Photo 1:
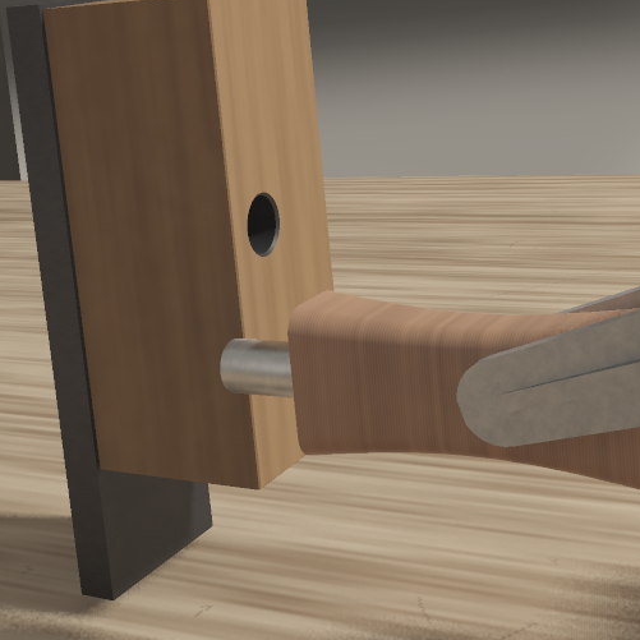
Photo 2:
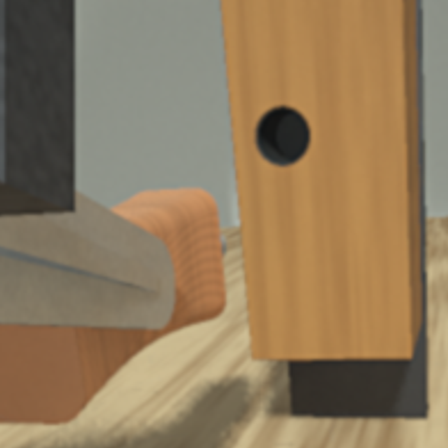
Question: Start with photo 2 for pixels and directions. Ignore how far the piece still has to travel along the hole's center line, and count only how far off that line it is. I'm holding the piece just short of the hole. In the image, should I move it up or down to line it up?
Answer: up
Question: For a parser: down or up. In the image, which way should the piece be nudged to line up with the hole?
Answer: up
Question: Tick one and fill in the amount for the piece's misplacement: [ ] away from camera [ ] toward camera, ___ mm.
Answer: Away from camera, 23 mm
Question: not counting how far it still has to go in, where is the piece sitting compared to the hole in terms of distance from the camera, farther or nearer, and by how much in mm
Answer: farther, 23 mm
